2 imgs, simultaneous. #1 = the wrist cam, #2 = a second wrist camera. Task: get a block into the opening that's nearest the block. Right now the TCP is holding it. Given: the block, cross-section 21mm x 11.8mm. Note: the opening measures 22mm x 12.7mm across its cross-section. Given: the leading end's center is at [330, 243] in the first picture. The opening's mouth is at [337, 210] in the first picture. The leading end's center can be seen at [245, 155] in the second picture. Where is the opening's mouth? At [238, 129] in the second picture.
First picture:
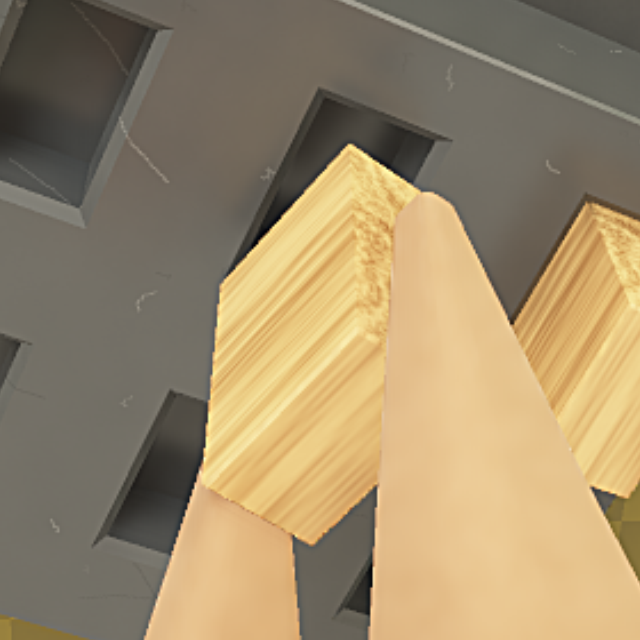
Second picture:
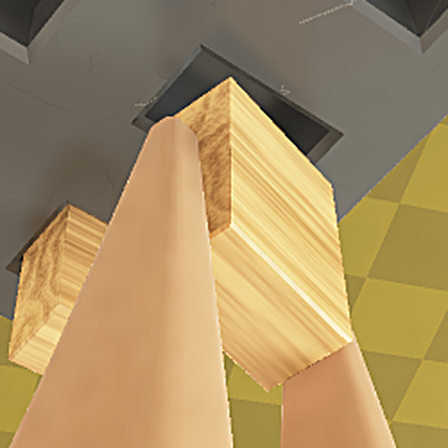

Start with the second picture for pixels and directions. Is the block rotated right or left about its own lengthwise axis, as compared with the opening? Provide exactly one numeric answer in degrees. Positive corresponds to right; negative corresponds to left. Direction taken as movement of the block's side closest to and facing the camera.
14

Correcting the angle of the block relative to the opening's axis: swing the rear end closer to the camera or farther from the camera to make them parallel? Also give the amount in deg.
farther, 3°

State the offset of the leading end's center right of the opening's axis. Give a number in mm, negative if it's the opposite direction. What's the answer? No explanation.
1

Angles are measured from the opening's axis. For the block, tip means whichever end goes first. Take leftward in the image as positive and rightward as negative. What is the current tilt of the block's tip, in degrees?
-3°

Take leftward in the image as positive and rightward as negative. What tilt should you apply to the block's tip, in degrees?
3°

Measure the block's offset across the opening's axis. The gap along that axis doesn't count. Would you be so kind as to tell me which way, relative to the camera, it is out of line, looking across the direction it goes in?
Toward the camera

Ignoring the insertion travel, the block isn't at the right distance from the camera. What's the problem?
It's too close to the camera.
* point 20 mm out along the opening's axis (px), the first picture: [347, 316]
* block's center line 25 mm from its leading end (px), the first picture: [333, 408]
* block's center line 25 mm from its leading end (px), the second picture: [249, 284]
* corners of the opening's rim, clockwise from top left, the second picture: [201, 55], [331, 136], [272, 196], [143, 121]
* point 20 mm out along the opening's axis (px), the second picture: [248, 226]
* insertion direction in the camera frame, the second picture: [-0.08, -0.52, 0.85]
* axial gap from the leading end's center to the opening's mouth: 7 mm
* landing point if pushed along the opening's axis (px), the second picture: [242, 123]
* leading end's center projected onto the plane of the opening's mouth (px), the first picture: [327, 208]
